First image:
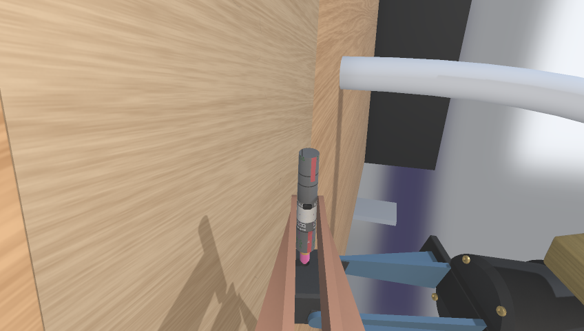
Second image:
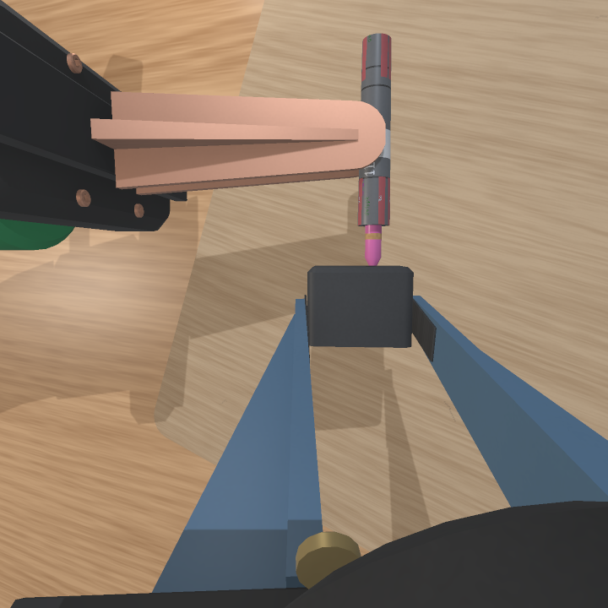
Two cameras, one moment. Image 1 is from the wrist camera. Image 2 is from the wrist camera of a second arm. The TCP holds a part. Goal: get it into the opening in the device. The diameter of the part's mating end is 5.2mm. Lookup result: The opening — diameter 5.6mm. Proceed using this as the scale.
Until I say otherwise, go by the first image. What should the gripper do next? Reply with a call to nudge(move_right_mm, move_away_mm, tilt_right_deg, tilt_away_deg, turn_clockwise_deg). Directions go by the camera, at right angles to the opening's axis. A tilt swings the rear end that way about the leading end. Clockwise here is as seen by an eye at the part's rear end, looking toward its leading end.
nudge(0.0, 0.0, 0, 0, 0)
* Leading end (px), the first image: (304, 262)
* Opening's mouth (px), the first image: (304, 262)
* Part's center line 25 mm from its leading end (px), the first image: (305, 228)
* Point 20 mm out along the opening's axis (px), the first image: (305, 235)
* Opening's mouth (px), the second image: (372, 266)
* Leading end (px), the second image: (372, 265)
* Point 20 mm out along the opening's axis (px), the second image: (373, 203)
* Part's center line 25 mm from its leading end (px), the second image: (374, 186)
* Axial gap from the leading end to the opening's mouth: 0.1 mm
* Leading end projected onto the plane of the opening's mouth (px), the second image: (372, 266)
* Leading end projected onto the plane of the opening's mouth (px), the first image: (304, 262)
